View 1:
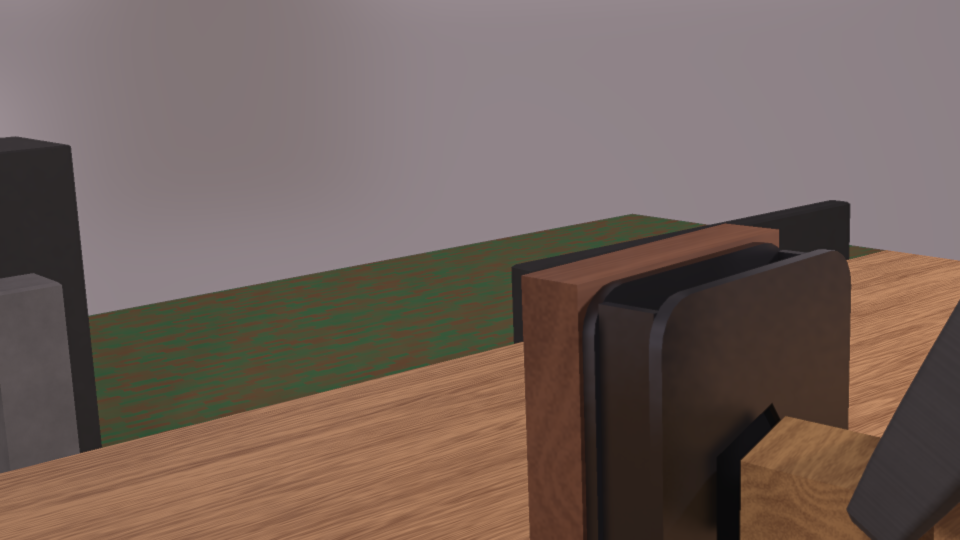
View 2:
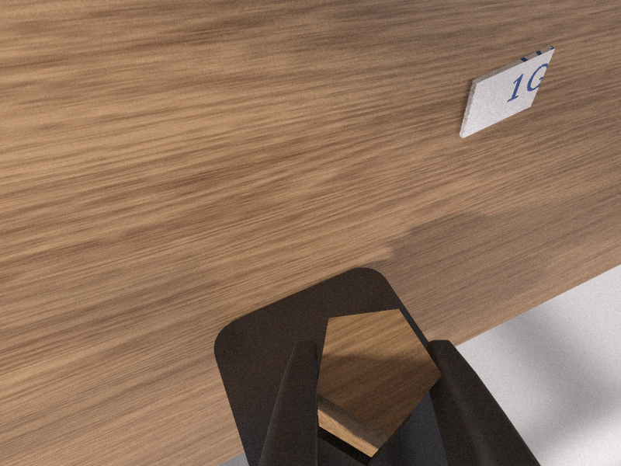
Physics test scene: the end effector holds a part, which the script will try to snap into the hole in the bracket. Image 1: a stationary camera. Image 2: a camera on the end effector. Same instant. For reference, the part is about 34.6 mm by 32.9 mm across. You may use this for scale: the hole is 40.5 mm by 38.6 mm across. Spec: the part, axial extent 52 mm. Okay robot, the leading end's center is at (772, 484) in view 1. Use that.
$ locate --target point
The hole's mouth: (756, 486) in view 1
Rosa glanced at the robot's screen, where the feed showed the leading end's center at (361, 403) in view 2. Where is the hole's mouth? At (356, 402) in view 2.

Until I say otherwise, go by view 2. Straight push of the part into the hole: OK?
Yes. It's lined up and straight, so slide it straight in.

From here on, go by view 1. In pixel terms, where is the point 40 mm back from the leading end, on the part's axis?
(916, 523)

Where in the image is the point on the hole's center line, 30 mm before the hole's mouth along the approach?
(859, 514)

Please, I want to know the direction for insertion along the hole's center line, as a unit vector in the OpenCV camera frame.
[-0.71, -0.12, 0.70]

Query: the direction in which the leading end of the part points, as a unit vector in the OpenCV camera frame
[-0.71, -0.12, 0.70]

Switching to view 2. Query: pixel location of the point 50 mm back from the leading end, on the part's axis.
(374, 364)

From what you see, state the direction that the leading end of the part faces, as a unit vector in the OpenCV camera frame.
[0.03, 0.59, 0.81]

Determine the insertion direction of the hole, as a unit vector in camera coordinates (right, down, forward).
[0.03, 0.59, 0.81]

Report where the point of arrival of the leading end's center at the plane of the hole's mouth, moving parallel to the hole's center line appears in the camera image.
(360, 406)

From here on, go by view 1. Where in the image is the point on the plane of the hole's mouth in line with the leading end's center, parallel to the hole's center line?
(755, 480)
